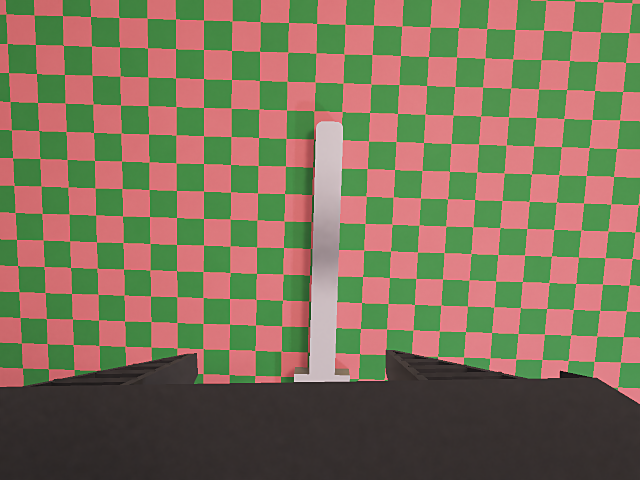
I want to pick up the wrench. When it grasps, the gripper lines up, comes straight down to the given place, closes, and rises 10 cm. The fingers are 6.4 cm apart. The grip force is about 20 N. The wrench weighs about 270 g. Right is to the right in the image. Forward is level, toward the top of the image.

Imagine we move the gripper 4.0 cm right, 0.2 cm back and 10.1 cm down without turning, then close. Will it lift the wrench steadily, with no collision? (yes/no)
no

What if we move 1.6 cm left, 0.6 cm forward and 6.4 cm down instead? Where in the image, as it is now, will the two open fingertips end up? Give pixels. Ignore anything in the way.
(211, 298) and (332, 295)

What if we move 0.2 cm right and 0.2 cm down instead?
(206, 361) and (390, 358)

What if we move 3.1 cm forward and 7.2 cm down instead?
(243, 249) and (361, 246)

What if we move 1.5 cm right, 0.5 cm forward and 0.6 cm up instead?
(237, 356) and (435, 353)

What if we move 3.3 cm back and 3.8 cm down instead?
(229, 394) and (368, 392)

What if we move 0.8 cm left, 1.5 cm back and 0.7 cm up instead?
(166, 417) and (364, 414)

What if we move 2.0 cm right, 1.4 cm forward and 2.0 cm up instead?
(240, 350) and (471, 346)

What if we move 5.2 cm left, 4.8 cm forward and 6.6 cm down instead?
(140, 218) and (263, 216)
